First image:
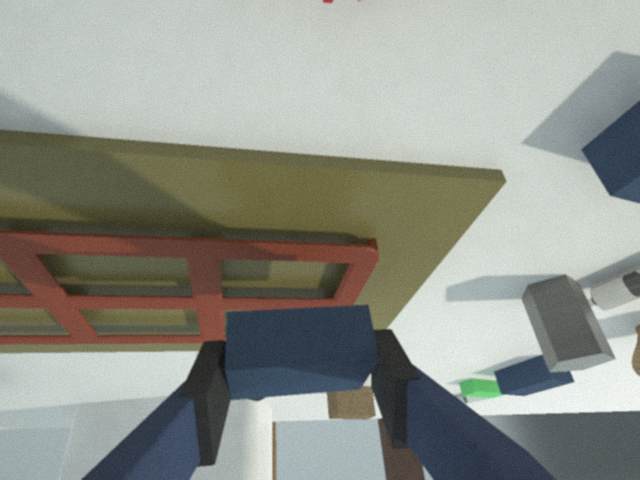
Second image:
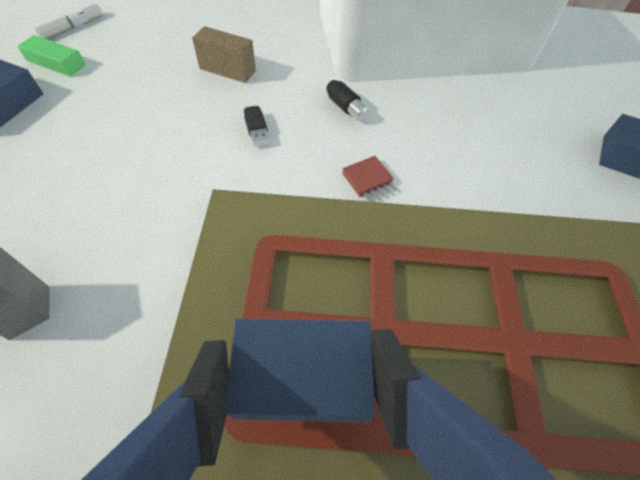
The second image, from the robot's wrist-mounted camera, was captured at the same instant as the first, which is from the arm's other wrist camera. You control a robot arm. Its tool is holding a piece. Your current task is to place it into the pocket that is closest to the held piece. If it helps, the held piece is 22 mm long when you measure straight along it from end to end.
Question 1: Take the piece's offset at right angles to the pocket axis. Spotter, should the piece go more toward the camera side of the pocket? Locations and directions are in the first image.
No
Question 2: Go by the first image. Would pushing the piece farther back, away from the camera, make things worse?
No
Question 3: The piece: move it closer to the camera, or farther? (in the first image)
Farther
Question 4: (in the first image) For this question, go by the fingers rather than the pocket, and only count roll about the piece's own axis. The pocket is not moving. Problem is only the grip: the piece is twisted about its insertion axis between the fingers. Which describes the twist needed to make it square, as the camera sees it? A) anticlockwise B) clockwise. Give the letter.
A
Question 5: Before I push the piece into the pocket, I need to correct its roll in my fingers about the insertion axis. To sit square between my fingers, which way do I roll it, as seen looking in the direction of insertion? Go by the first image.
Counterclockwise
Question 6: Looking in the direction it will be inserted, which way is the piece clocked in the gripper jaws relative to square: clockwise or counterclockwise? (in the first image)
Clockwise
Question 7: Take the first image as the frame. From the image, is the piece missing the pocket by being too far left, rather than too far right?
No
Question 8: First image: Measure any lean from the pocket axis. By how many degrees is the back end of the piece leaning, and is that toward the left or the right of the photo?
2°, toward the right.
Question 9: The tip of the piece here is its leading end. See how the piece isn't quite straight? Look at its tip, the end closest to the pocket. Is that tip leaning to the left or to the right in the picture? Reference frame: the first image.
Left
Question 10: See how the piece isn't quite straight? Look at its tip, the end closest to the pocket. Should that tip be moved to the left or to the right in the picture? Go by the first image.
Right
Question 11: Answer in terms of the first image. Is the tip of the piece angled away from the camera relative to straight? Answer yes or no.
yes
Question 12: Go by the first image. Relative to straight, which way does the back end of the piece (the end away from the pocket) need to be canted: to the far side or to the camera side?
Far side
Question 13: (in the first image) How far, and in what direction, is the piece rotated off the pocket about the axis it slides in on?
3 degrees counterclockwise
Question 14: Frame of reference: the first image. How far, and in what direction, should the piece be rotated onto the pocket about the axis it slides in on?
3 degrees clockwise
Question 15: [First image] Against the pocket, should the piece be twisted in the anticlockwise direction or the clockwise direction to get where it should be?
clockwise
